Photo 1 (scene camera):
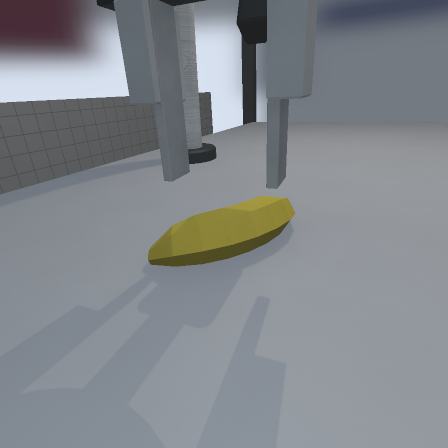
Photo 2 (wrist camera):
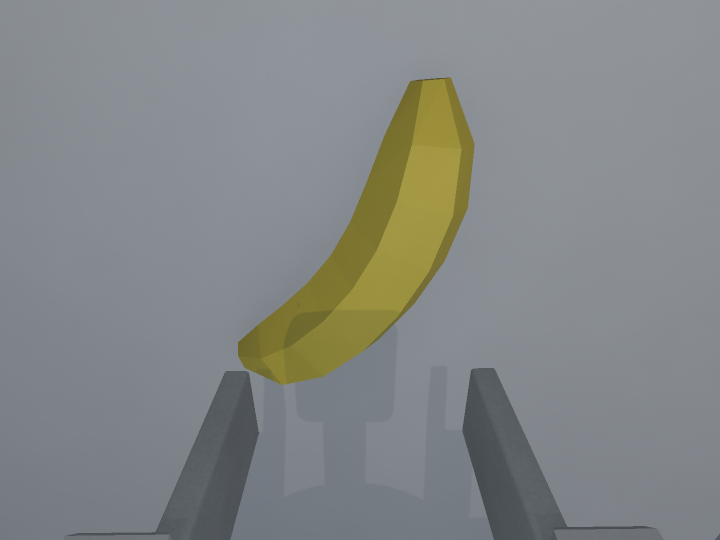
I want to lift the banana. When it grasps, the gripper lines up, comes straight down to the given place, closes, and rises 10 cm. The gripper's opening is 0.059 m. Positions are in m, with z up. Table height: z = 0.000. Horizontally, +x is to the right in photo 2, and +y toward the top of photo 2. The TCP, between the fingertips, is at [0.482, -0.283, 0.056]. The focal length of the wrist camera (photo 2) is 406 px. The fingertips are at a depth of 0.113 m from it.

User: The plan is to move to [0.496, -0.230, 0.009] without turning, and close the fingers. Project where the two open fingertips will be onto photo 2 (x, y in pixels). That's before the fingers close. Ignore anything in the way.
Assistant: [311, 173] and [493, 171]

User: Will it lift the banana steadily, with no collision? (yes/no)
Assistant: yes

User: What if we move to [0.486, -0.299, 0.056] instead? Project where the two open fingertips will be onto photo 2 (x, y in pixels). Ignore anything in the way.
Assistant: [275, 443] and [474, 441]

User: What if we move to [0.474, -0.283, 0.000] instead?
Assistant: [264, 301] and [411, 299]

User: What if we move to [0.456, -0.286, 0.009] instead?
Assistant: [214, 319] and [367, 318]
